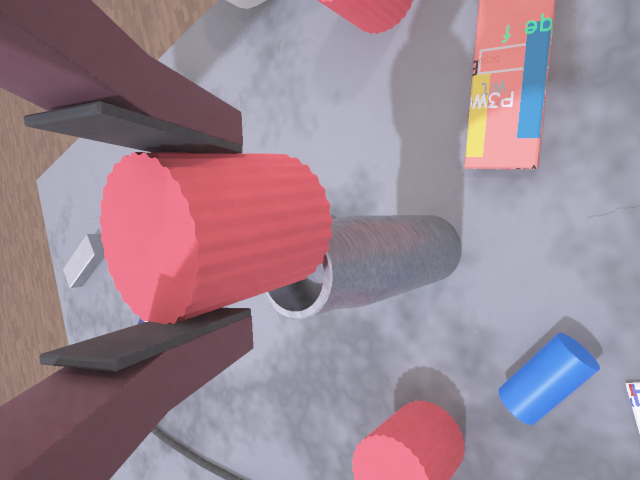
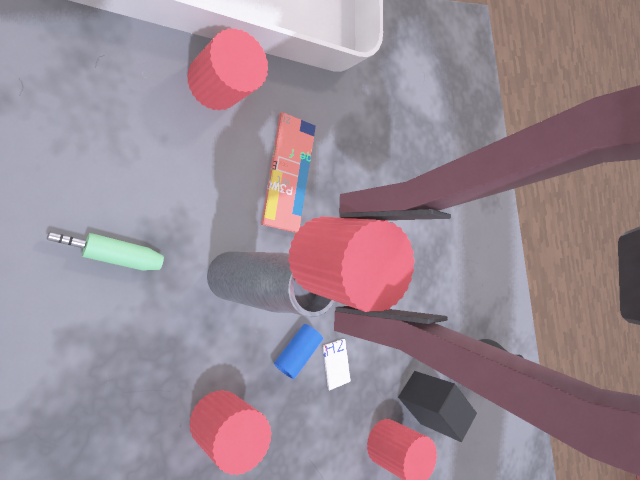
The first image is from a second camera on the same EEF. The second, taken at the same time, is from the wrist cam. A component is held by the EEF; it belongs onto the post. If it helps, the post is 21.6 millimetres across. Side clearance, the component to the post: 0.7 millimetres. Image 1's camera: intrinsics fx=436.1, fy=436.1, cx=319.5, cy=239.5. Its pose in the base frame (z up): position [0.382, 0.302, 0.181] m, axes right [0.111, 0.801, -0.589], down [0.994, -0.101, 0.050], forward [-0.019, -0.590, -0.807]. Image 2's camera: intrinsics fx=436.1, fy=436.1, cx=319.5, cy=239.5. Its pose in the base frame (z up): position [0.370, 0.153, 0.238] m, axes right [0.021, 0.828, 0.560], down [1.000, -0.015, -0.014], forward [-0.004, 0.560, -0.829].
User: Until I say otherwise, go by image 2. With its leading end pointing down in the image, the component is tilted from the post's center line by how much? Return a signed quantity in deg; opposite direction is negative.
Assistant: -6
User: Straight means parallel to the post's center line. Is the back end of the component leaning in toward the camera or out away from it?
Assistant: toward
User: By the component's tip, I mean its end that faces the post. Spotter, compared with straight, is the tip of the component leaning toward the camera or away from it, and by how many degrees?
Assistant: Away from the camera, 2°
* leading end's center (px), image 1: [280, 219]
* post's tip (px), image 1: [291, 271]
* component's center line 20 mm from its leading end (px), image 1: [203, 231]
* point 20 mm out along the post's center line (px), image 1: [221, 283]
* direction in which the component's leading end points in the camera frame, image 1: [0.61, -0.15, 0.78]
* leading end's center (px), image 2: [322, 255]
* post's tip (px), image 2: [315, 287]
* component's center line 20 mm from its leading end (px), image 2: [356, 262]
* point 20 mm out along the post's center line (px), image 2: [349, 291]
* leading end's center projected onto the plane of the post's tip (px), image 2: [317, 255]
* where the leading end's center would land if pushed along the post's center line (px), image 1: [290, 219]
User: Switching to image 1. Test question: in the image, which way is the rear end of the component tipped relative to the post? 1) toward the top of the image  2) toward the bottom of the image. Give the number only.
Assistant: 2
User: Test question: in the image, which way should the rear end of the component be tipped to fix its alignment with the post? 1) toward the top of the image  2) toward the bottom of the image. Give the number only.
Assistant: 1
